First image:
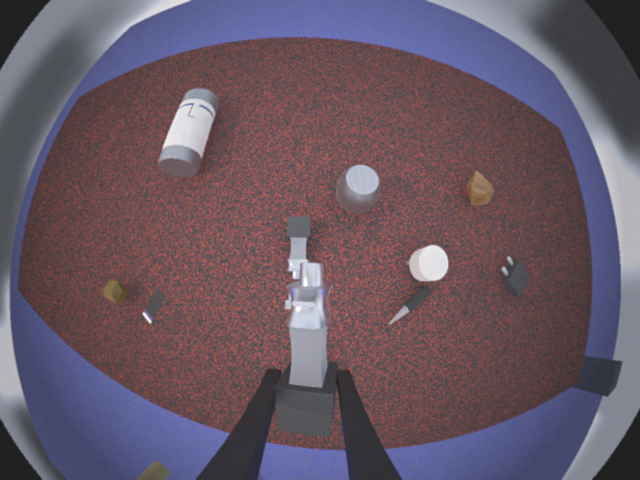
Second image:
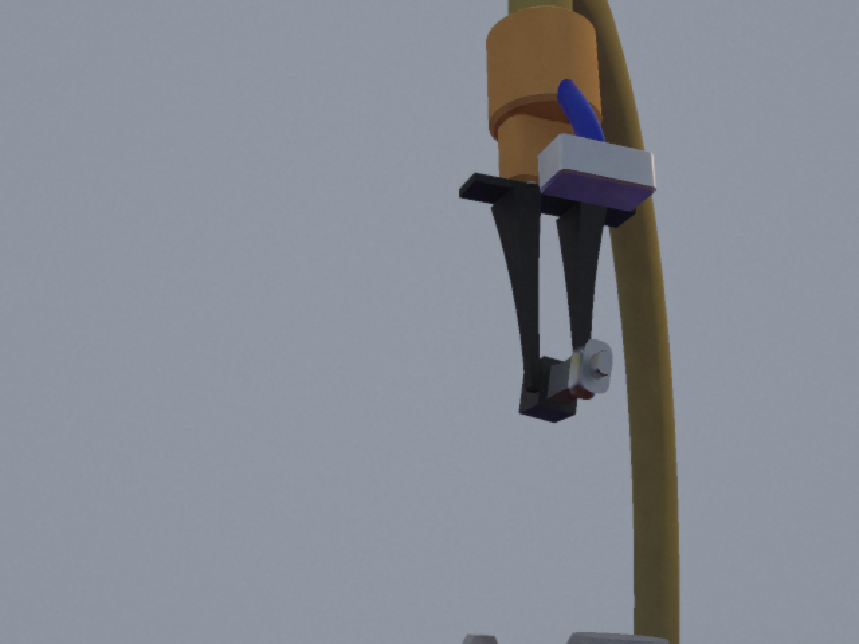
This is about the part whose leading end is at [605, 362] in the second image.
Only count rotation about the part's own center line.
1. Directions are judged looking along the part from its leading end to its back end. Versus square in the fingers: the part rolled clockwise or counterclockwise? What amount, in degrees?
9 degrees clockwise
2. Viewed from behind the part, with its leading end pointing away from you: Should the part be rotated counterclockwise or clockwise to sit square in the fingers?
clockwise
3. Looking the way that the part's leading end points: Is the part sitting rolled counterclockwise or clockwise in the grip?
counterclockwise
